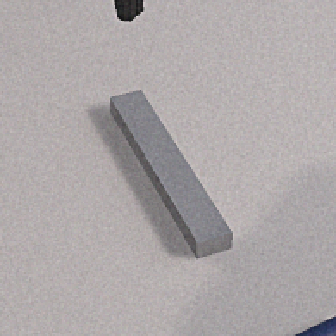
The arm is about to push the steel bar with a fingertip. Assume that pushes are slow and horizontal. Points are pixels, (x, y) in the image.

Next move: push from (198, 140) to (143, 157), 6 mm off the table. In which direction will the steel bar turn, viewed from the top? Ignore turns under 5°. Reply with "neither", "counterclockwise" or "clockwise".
counterclockwise

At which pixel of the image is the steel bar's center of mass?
(167, 168)
